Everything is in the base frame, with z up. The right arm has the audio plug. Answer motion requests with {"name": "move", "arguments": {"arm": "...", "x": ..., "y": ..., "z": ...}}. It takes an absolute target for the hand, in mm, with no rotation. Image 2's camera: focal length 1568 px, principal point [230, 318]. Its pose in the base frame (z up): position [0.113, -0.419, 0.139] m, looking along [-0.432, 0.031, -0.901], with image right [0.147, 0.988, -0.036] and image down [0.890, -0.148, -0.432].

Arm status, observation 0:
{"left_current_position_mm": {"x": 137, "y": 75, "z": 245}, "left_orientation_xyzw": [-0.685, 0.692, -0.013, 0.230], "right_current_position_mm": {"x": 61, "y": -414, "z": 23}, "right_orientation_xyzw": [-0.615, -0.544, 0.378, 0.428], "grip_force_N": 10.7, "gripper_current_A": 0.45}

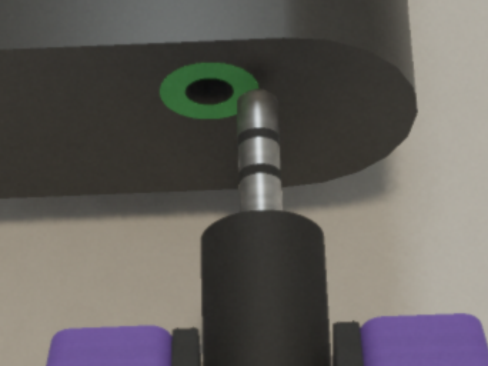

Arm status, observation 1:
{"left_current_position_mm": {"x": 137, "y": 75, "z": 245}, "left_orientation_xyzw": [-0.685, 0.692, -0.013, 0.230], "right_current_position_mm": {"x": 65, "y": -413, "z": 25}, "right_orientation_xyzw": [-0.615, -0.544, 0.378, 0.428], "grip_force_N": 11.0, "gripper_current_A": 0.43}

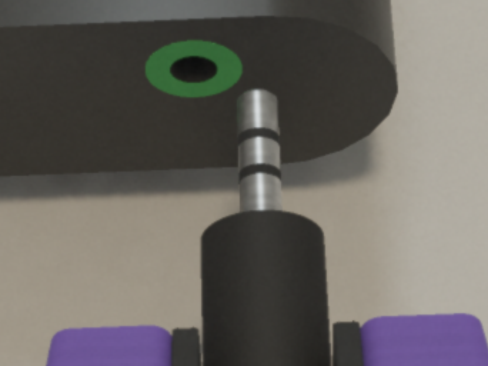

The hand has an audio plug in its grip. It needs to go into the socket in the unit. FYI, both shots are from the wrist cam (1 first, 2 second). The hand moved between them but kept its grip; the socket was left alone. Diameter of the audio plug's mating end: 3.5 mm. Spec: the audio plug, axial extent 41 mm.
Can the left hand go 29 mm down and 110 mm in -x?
{"name": "move", "arguments": {"arm": "left", "x": 27, "y": 75, "z": 216}}
